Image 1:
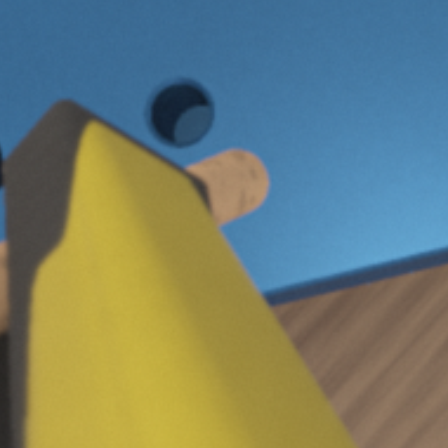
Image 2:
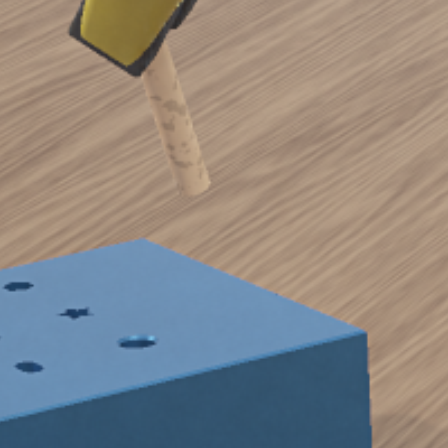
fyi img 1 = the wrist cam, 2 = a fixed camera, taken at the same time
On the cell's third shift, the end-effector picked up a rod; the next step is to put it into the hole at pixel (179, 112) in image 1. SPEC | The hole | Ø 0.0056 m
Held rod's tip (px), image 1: (238, 181)
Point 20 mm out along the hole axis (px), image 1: (149, 84)
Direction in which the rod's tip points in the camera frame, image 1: [0.47, -0.21, 0.86]
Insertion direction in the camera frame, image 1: [0.20, 0.03, 0.98]
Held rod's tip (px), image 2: (193, 186)
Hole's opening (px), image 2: (137, 341)
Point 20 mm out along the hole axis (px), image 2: (129, 217)
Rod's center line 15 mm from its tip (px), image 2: (168, 104)
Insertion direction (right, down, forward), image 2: [0.07, 0.94, 0.32]
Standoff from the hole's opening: 0.0259 m
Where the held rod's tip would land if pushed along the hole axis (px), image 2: (203, 349)
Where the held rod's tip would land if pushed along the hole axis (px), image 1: (264, 204)
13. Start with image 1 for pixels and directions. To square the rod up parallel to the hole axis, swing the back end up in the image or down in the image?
Up
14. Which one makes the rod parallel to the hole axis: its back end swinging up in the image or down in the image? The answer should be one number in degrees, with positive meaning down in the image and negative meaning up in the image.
-14
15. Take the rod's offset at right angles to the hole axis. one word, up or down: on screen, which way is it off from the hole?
down
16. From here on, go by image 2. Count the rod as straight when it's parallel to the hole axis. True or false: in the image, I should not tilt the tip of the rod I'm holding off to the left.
False
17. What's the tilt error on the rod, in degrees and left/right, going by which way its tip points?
12° right
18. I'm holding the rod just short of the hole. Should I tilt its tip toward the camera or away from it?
Toward the camera.
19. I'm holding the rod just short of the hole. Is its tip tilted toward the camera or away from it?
Away from the camera.
